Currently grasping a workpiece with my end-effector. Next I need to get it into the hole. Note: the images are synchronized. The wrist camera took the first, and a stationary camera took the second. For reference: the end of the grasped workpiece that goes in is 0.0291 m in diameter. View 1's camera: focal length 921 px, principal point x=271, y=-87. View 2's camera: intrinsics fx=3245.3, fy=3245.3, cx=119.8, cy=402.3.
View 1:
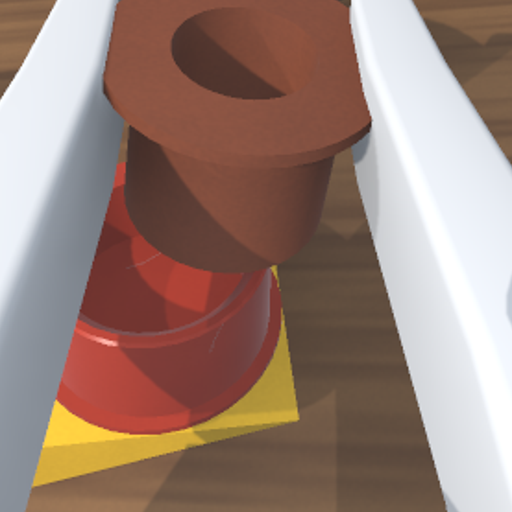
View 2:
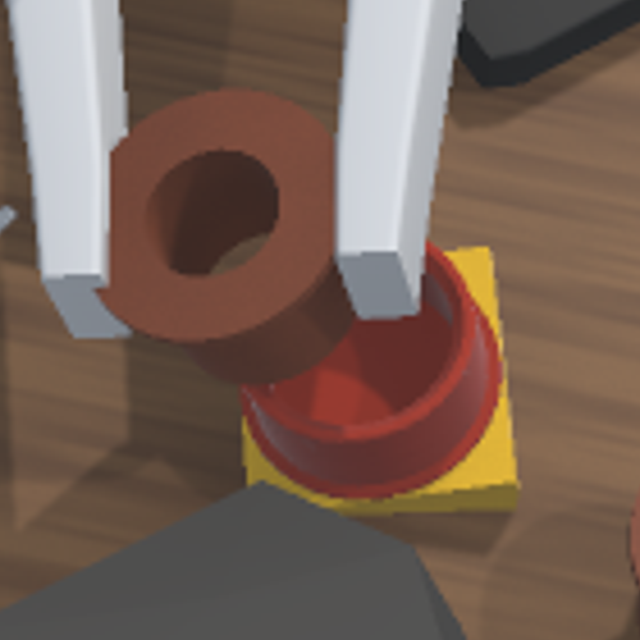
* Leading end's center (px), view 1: x=224, y=191
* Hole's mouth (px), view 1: x=153, y=240
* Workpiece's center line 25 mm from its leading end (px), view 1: x=244, y=55
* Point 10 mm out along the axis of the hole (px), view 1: x=149, y=193
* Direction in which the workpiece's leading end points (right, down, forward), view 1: [-0.13, 0.87, 0.47]
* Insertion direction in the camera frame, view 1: [-0.02, 0.87, 0.49]
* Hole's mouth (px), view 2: x=353, y=330
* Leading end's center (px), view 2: x=266, y=294
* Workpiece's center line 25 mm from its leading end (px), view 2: x=213, y=216
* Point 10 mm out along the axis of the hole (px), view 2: x=342, y=299
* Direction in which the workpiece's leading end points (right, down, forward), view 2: [0.33, 0.41, 0.85]
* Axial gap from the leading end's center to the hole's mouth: 11.1 mm
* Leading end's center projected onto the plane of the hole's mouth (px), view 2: x=280, y=329
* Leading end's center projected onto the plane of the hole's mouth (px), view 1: x=224, y=244
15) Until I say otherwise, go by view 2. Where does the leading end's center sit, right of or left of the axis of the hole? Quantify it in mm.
Left, 10.1 mm
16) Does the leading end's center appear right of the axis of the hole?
No
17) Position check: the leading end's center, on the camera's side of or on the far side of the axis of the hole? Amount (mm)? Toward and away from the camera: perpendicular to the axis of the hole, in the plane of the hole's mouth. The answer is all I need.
Far side, 4.4 mm
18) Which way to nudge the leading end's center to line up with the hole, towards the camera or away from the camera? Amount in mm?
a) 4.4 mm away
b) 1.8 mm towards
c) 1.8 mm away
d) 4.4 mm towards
d
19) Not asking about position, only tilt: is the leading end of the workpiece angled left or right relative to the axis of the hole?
Right
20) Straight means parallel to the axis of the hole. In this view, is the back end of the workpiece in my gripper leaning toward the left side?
Yes
